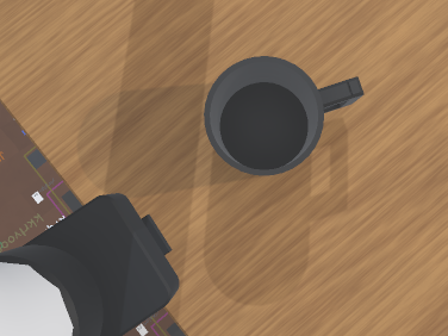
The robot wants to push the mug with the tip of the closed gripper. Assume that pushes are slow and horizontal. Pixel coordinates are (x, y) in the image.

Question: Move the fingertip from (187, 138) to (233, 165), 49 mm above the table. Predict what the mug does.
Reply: It slides, and turns counterclockwise by about 30° (seen from above).
